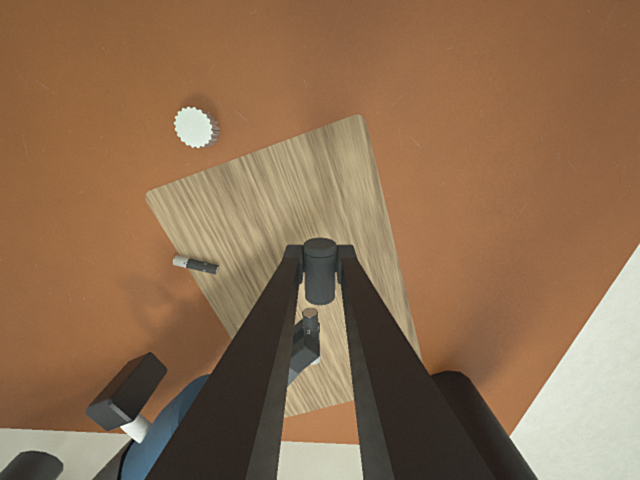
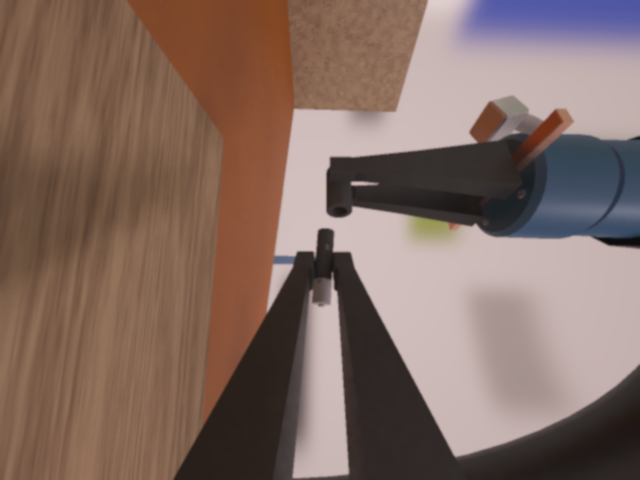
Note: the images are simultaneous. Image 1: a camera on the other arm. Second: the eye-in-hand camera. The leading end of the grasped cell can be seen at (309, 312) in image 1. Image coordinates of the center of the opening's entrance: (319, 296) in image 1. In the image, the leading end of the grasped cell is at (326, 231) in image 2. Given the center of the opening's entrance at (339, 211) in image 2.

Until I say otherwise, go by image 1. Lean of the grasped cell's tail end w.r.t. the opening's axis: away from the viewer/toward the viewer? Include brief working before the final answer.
Leading end at (309, 312)
20 mm back along its center line: (311, 334)
If it were straight, that would be at (310, 335)
The difference has a component of 1.0 px away from the viewer
At about 1.07 px/mm, that's 1.0 / 1.07 = 0.9 mm
Its tail end leans asin(0.9 / 20) = 3° that way, so its leading end points toward the viewer
Answer: away

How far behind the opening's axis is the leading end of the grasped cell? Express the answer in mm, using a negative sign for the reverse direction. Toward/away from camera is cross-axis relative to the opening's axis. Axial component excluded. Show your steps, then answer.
Image 1: leading end at (309, 312), opening at (319, 296)
Image 2: leading end at (326, 231), opening at (339, 211)
Let g be the gap along the axis, d the offset away from image 1's camera, and s the offset to the right in image 1
s ≈ -6.4 mm
In image 1 it looks 10.1 mm out along the axis: 0.82 g - 0.58 d - 0.02 s = 10.1
In image 2 it looks -8.3 mm across the axis (right is positive): -0.99 d - 0.1 s = -8.3
Solving: g = 18.5 mm, d = 9.0 mm
Answer: 9.0

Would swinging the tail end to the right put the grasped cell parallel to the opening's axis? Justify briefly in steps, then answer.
Leading end at (309, 312)
20 mm back along its center line: (311, 334)
If it were straight, that would be at (310, 335)
The difference has a component of 1.5 px to the right
At about 1.44 px/mm, that's 1.5 / 1.44 = 1.0 mm
Its tail end leans asin(1.0 / 20) = 3° that way, so its leading end points to the left
Answer: no

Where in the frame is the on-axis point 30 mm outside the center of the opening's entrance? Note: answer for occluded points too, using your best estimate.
(319, 335)

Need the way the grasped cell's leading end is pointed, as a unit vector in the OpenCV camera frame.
[-0.05, -0.91, -0.41]

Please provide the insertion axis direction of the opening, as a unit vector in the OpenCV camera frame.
[0.00, -0.93, -0.37]

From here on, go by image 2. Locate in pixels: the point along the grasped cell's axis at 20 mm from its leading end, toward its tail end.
(323, 262)

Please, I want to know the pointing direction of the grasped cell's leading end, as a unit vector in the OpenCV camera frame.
[0.07, -0.92, 0.38]

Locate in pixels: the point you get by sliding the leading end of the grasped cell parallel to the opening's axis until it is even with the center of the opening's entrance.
(326, 205)

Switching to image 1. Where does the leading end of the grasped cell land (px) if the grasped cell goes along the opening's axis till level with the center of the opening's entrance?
(309, 288)

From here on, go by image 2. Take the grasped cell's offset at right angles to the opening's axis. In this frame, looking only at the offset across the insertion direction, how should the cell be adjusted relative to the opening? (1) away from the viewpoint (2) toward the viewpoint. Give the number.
1

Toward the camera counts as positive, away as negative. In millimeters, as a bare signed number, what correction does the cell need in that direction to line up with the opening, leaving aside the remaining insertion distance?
-7.1

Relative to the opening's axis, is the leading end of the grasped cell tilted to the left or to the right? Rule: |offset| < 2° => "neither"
right

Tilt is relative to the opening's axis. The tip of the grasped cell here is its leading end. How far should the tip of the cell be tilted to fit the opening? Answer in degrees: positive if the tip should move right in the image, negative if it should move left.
-3°
